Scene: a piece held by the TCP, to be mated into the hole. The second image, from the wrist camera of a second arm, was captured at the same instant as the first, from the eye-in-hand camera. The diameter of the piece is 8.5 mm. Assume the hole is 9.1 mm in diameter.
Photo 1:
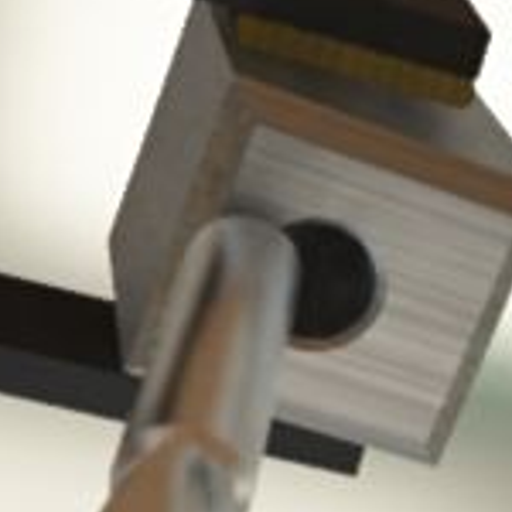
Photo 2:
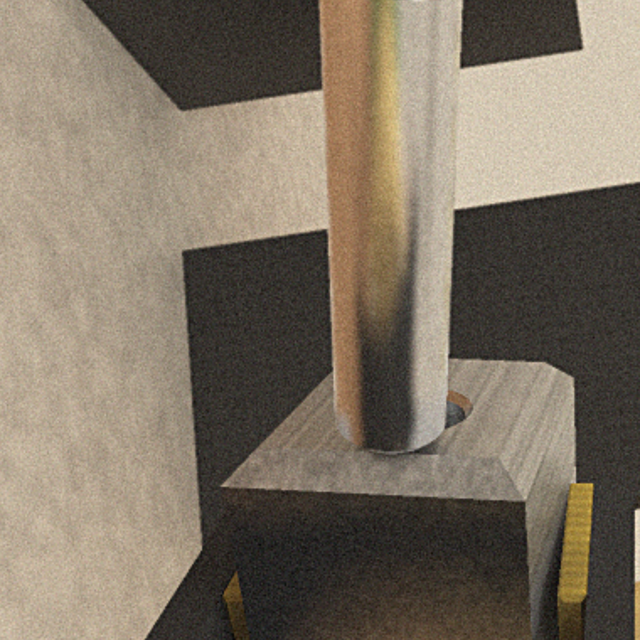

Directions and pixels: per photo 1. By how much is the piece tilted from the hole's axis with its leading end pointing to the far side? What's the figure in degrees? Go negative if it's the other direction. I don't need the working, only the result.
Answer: -1
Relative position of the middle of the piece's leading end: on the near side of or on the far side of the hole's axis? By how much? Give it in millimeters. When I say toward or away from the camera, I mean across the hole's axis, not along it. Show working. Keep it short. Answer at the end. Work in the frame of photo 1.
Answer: Photo 1: leading end at (244, 266), hole at (317, 285)
Photo 2: leading end at (391, 428), hole at (410, 410)
Let g be the gap along the axis, d the offset away from photo 1's camera, and s the offset to the right in photo 1
s ≈ -4.6 mm
In photo 1 it looks -3.1 mm out along the axis: 0.35 g + 0.94 d + 0.04 s = -3.1
In photo 2 it looks -1.3 mm out along the axis: 0.92 g + 0.13 d + 0.36 s = -1.3
Solving: g = 0.9 mm, d = -3.4 mm
=> near side, 3.4 mm
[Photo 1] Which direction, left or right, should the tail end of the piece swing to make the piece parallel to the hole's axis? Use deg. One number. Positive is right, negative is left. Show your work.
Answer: Leading end at (244, 266)
30 mm back along its center line: (188, 462)
If it were straight, that would be at (292, 426)
The difference has a component of 111.1 px left
At about 16.6 px/mm, that's 111.1 / 16.6 = 6.7 mm
Its tail end leans asin(6.7 / 30) = 13° that way, so its leading end points right
=> 13
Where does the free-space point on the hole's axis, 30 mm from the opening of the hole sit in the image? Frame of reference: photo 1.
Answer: (378, 446)
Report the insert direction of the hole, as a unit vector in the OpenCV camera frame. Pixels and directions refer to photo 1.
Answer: [-0.21, -0.45, 0.87]
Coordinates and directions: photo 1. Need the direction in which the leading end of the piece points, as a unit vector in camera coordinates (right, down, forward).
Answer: [0.00, -0.52, 0.85]
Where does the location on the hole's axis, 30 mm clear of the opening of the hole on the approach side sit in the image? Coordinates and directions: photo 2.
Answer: (373, 27)
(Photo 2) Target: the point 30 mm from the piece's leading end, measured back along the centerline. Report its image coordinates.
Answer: (391, 36)
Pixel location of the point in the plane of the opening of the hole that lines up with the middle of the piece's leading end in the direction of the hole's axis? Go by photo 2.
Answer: (392, 438)
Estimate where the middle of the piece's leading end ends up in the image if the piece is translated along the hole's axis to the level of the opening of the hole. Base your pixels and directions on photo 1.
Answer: (243, 262)
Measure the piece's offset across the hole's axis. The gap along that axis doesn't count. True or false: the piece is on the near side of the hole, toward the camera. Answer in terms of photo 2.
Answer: True
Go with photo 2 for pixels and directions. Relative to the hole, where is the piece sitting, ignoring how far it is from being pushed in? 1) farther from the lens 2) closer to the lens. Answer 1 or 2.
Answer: 2
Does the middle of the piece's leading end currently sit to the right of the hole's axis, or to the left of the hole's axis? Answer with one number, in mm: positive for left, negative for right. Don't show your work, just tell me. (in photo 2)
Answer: 1.7
